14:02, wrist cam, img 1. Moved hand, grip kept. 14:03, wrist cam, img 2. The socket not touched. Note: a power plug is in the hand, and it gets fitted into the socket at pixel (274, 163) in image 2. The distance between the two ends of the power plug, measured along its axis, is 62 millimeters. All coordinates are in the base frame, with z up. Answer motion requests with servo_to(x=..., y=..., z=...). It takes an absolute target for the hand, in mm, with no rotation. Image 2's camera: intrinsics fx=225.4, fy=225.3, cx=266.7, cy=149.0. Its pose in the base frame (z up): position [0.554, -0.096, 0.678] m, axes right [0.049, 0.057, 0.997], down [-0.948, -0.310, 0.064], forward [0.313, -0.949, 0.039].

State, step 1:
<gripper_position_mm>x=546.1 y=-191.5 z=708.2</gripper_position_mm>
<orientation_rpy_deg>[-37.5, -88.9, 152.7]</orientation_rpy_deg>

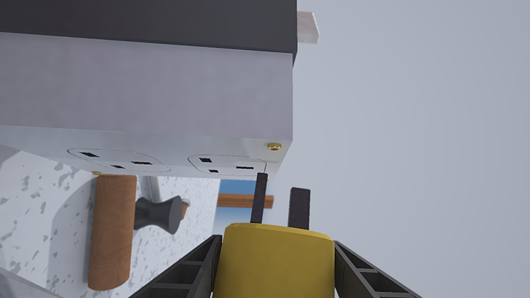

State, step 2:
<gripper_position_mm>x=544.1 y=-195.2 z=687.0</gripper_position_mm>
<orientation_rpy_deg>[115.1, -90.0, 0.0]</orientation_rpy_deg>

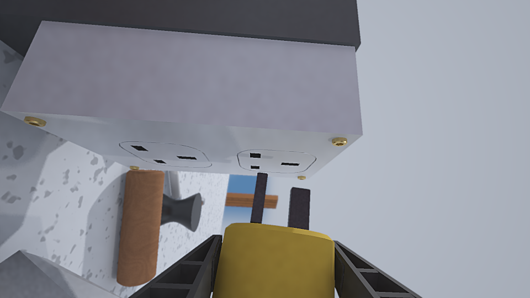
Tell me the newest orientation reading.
[115.1, -90.0, 0.0]
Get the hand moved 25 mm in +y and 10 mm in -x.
servo_to(x=534.1, y=-170.2, z=687.0)
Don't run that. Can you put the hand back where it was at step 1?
servo_to(x=546.1, y=-191.5, z=708.2)
